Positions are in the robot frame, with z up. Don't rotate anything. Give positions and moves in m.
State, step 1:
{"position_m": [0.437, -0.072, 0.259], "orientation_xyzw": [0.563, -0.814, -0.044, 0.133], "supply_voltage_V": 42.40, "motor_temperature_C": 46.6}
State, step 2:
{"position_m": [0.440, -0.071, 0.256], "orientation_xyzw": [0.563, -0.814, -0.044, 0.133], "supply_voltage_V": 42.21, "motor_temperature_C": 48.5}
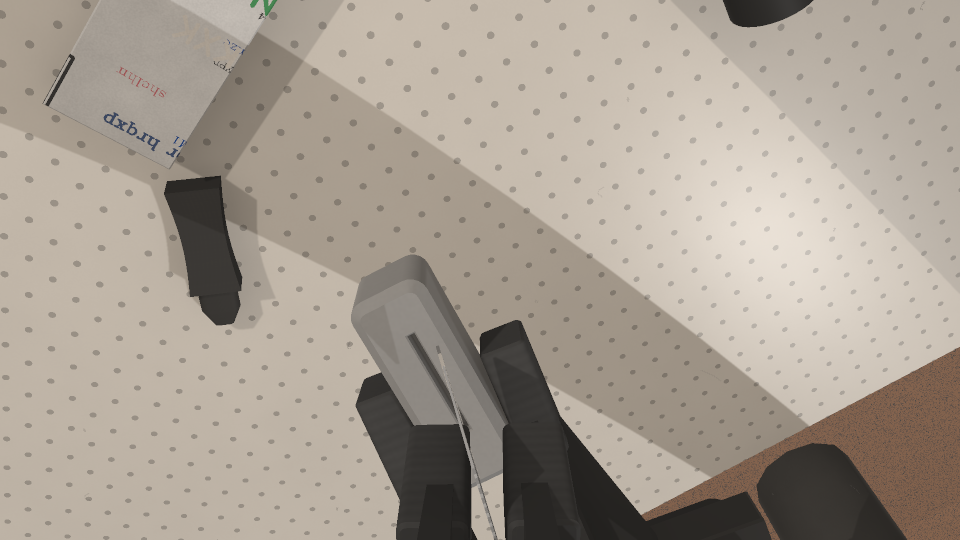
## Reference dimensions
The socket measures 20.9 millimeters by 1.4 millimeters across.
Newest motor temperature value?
48.5 C
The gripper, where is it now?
[0.440, -0.071, 0.256]
